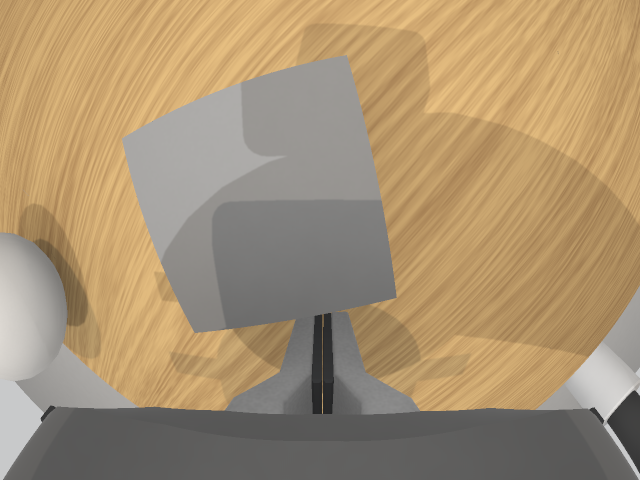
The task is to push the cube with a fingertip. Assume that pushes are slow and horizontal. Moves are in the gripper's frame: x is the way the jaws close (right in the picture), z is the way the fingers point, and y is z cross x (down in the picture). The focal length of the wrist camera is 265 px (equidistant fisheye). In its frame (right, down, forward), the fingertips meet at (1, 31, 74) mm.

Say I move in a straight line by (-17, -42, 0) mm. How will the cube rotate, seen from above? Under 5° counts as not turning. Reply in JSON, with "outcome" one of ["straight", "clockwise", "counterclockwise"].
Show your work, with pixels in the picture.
The push goes from (322, 344) to (249, 200).
In the picture, it goes mostly up.
The center of mass is at (273, 194).
The push's line passes left of the center of mass.
Pushing up, left of the center of mass, turns it clockwise.
Answer: {"outcome": "clockwise"}

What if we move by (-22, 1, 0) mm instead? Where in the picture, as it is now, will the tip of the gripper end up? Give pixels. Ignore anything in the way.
(251, 344)

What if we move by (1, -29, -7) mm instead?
(327, 263)

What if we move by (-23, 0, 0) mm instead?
(245, 341)

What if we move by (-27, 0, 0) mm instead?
(233, 340)

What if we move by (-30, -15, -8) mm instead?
(206, 312)
